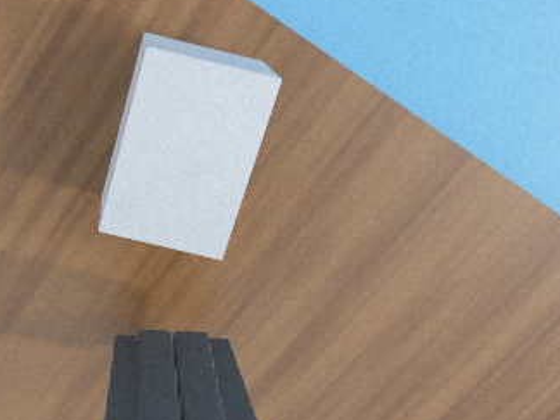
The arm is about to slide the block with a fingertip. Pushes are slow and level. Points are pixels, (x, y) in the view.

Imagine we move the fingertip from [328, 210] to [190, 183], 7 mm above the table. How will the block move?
It slides, and turns clockwise by about 40° (seen from above).
